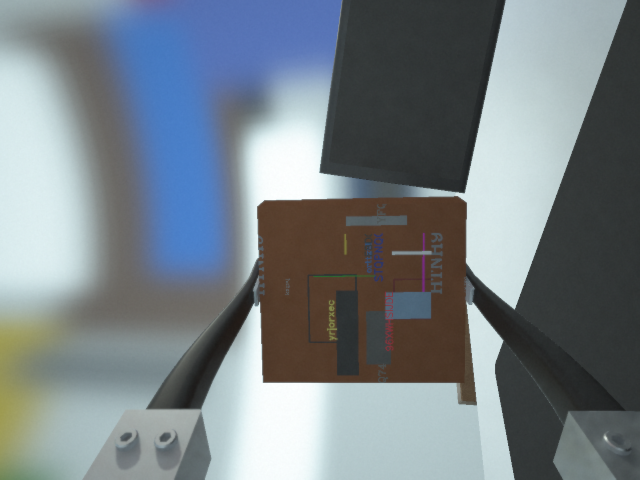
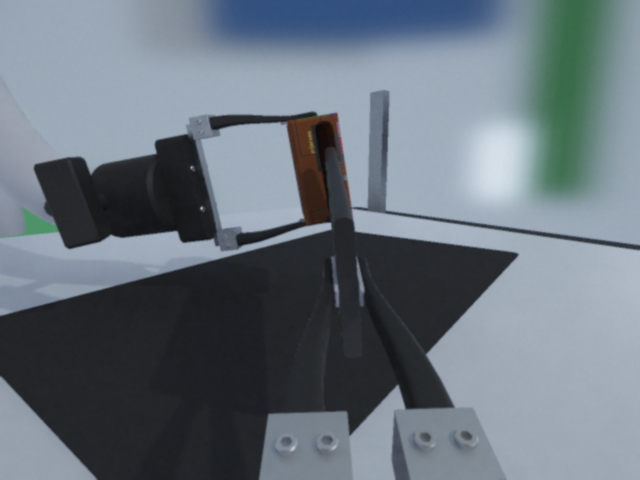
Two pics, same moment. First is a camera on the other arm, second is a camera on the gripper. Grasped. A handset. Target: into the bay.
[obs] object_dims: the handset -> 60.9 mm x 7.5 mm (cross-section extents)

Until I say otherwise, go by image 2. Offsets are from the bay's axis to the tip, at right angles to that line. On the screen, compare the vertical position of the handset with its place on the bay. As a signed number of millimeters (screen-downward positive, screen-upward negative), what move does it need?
-14.8 mm

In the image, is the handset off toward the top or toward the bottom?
Bottom

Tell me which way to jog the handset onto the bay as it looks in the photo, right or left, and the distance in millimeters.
Left, 1.4 millimeters

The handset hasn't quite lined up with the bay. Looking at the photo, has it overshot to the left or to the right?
It has overshot to the right.

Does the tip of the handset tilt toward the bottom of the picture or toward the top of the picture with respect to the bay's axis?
Up

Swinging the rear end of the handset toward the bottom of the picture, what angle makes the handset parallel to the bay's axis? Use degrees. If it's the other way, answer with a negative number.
-10

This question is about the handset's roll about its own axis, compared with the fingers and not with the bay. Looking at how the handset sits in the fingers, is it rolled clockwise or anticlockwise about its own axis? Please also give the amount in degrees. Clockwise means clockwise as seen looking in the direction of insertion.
3° anticlockwise

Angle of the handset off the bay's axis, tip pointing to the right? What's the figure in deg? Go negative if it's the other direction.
5

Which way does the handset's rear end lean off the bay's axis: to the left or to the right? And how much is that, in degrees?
5° left

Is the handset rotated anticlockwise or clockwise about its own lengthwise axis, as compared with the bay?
Clockwise

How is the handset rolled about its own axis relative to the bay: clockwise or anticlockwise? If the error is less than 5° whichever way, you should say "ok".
ok

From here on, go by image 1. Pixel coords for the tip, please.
x=390, y=182

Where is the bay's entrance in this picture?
x=355, y=199

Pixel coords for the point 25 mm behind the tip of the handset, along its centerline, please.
x=401, y=121

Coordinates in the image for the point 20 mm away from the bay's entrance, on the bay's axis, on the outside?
x=354, y=151

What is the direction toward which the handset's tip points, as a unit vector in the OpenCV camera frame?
[-0.13, 0.97, 0.20]

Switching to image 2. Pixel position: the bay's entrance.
x=330, y=168

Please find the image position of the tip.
x=333, y=190

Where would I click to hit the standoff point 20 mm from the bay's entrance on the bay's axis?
x=334, y=170

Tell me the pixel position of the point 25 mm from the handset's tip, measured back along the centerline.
x=334, y=201

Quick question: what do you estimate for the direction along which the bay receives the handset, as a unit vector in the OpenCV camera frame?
[-0.10, -0.23, 0.97]

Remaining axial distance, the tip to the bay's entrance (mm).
6.6 mm

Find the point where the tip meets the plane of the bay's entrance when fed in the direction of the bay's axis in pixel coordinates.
x=332, y=189

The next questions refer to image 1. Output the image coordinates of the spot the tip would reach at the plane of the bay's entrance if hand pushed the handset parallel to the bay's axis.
x=390, y=198

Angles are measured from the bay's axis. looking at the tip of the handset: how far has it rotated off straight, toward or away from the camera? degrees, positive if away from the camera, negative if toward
+6°

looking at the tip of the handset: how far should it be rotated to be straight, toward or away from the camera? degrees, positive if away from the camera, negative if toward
-6°
